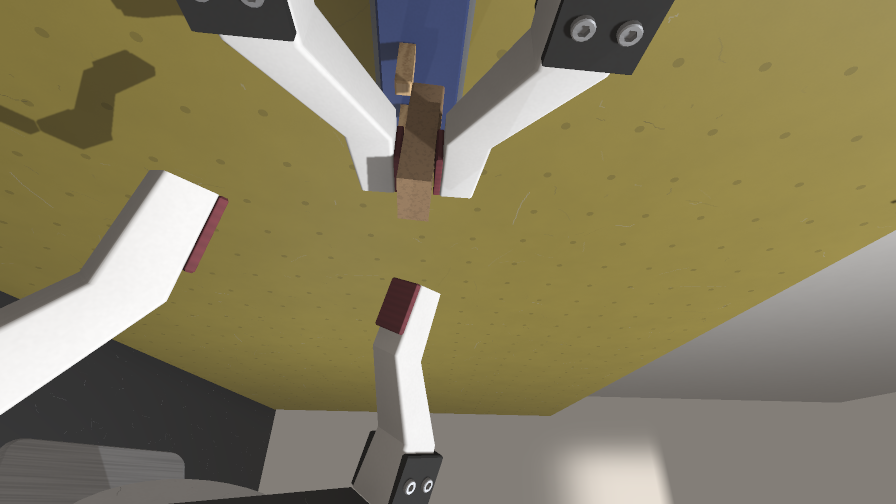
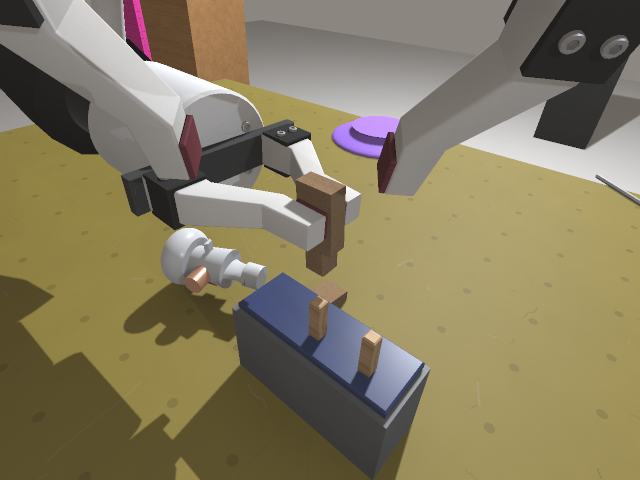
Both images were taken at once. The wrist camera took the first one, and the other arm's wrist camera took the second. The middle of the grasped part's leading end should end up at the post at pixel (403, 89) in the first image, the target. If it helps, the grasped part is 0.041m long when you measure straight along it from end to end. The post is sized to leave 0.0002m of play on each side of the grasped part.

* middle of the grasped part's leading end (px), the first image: (428,97)
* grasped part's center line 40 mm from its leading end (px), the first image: (413,198)
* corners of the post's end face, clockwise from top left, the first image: (396,83), (410,84), (409,95), (396,94)
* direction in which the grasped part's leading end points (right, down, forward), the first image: [0.06, -0.85, 0.52]
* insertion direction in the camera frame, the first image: [0.02, -0.87, 0.50]
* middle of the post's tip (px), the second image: (318,301)
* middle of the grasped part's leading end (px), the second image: (321,266)
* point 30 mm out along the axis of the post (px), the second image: (321,245)
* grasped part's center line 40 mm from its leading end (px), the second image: (320,185)
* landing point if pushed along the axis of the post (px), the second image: (320,283)
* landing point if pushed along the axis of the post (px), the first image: (429,75)
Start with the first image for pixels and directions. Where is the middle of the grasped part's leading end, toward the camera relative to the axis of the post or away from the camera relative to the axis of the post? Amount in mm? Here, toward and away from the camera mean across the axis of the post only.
toward, 7 mm
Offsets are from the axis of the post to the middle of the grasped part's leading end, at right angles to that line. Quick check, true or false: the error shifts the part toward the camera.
True
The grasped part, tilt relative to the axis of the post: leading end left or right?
right
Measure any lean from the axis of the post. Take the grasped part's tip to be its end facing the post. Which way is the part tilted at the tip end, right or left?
Right
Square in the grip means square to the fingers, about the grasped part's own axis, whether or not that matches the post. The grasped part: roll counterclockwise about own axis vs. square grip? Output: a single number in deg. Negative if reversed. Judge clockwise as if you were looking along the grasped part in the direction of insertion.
0
